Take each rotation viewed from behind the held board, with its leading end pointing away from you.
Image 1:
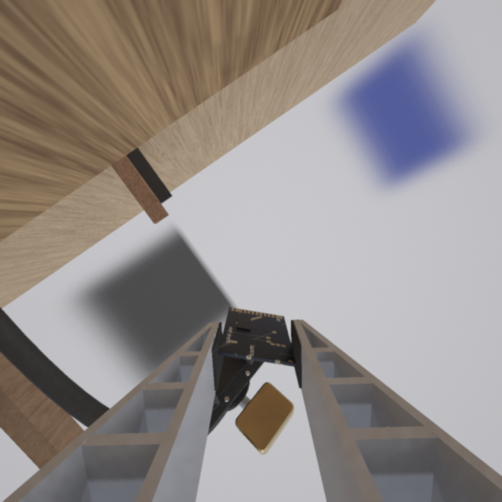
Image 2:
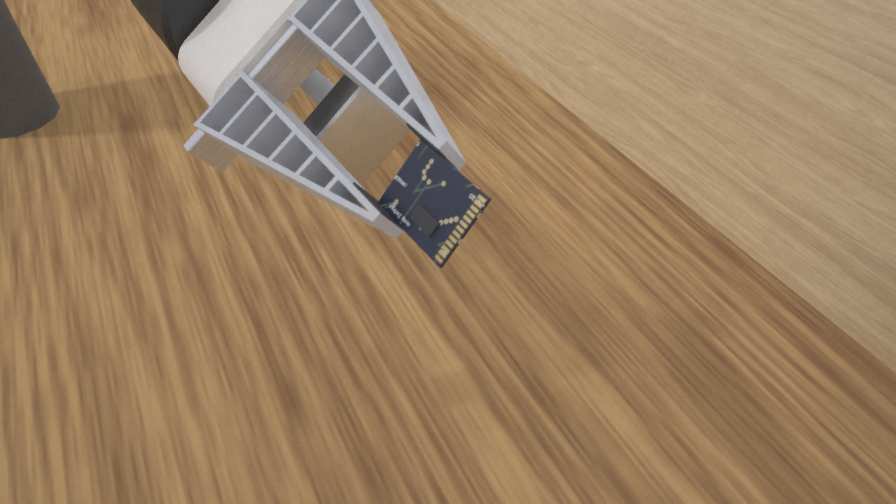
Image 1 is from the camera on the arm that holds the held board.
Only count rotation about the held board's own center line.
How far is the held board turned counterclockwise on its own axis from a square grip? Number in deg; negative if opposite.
-12
